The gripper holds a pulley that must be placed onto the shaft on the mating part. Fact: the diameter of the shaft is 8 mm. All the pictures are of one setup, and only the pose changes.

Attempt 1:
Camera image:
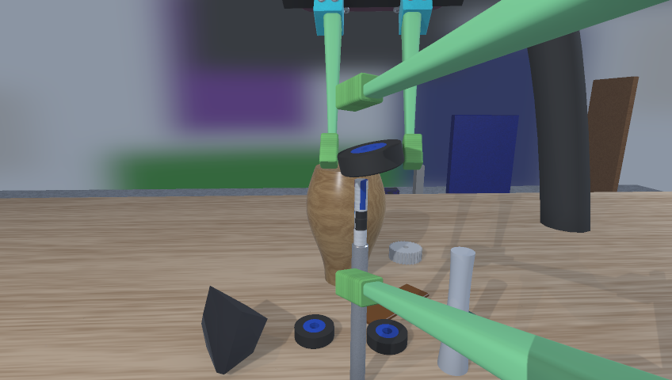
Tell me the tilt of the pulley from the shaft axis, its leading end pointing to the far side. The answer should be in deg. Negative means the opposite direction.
3.8
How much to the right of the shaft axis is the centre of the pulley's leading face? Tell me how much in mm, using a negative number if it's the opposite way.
6.1
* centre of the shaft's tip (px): (361, 179)
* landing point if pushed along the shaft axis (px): (372, 188)
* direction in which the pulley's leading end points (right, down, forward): [0.23, 0.94, 0.27]

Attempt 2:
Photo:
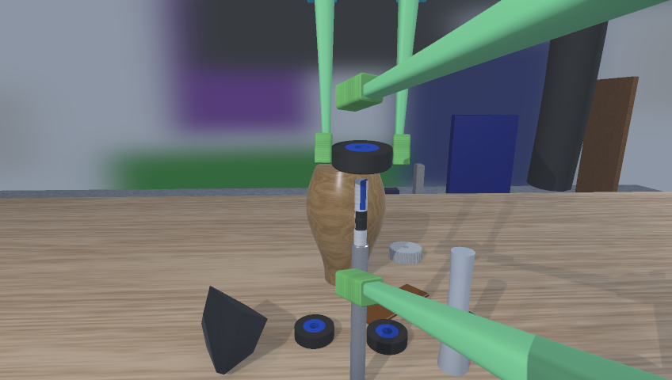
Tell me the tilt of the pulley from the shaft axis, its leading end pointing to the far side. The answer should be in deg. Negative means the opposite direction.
8.0
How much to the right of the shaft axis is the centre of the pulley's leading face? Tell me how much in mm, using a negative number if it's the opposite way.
-0.1
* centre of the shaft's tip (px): (361, 179)
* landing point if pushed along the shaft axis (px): (361, 182)
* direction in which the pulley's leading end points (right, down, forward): [0.00, 0.93, 0.37]

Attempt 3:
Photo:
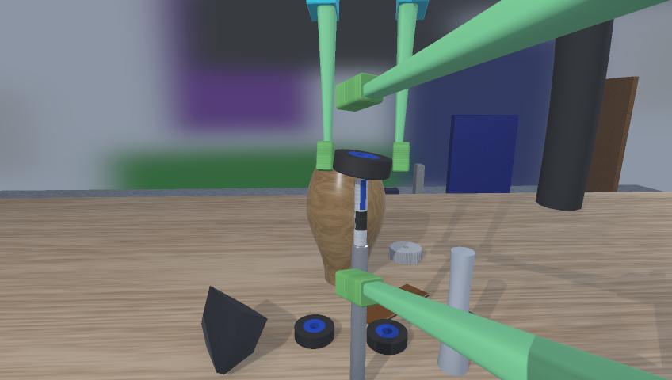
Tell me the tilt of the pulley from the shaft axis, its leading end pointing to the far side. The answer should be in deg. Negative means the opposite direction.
0.6
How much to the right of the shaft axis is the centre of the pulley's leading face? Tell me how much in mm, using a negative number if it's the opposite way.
-0.5
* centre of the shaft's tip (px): (361, 179)
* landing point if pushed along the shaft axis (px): (360, 180)
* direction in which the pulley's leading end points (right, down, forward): [-0.16, 0.96, 0.25]

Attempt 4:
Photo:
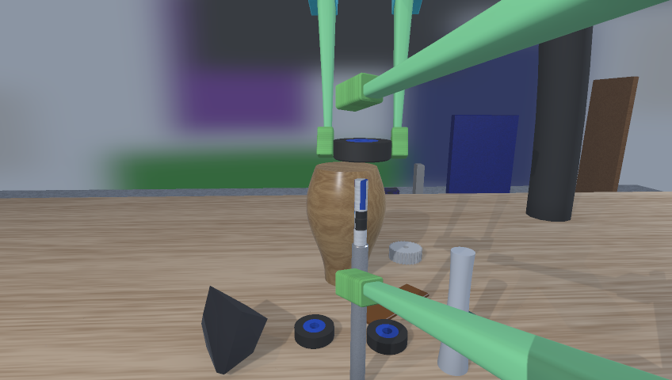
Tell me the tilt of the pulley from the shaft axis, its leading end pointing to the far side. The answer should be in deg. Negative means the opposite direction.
0.0
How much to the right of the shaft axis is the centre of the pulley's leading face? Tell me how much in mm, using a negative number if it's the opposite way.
0.0
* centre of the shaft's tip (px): (361, 179)
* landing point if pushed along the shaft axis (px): (361, 179)
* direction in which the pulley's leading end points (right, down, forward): [0.00, 0.97, 0.23]

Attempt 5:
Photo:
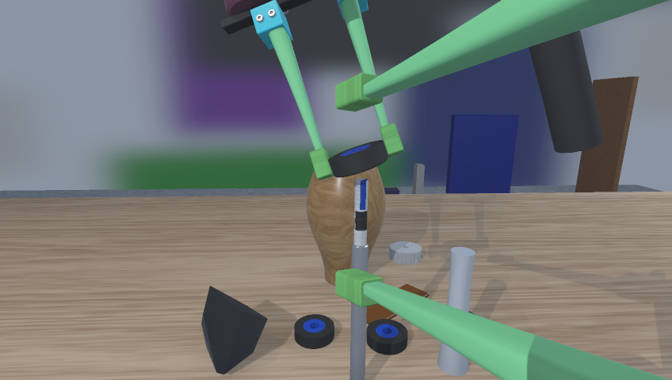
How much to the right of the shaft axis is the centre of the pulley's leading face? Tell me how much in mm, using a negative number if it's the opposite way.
-0.3
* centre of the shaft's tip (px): (361, 179)
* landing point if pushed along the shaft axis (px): (360, 180)
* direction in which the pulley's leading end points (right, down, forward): [0.34, 0.92, 0.21]

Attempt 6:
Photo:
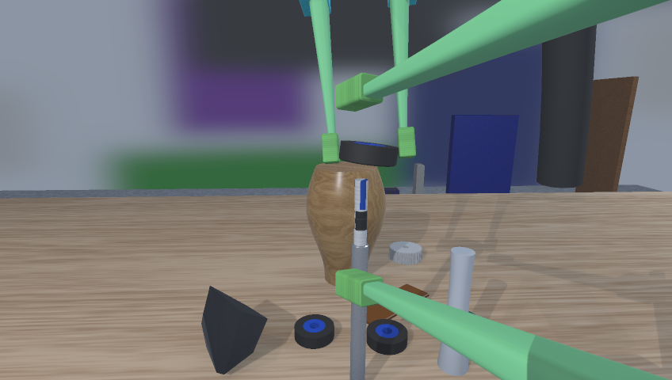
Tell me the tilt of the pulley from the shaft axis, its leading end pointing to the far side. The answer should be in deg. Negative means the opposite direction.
-2.6
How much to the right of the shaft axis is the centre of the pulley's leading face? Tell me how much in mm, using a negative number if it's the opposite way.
3.3
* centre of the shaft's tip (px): (361, 179)
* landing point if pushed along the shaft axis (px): (366, 180)
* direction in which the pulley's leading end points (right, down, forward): [-0.11, 0.97, 0.20]

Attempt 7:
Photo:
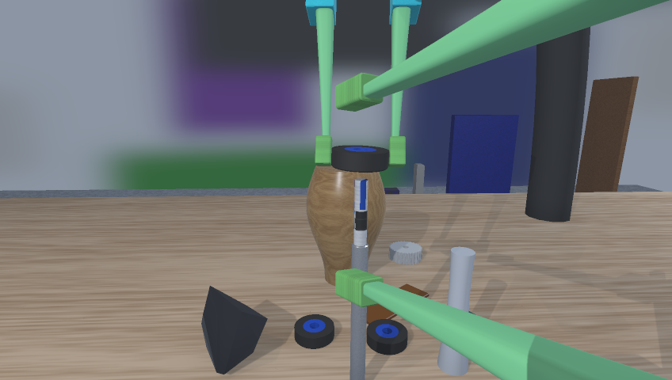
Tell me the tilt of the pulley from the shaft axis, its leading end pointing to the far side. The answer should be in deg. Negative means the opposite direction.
1.5
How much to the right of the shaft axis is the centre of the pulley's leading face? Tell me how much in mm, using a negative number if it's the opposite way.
-1.3
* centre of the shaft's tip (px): (361, 179)
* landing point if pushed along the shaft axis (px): (359, 179)
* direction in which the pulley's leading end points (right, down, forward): [-0.04, 0.97, 0.26]

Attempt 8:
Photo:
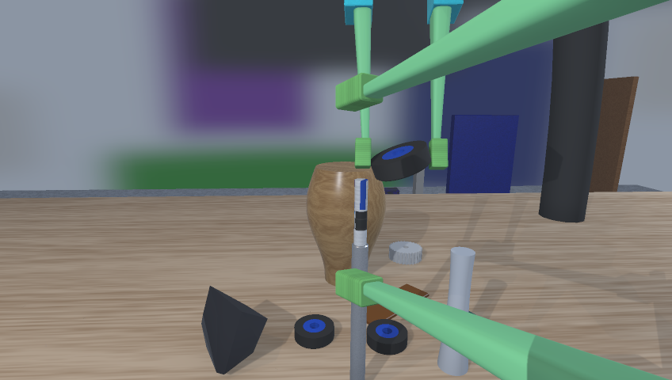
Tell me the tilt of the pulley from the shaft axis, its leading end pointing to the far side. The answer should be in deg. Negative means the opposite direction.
8.4
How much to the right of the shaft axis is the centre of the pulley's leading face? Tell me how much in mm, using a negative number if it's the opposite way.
24.3
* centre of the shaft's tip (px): (361, 179)
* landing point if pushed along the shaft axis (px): (402, 180)
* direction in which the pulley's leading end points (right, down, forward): [0.36, 0.88, 0.30]
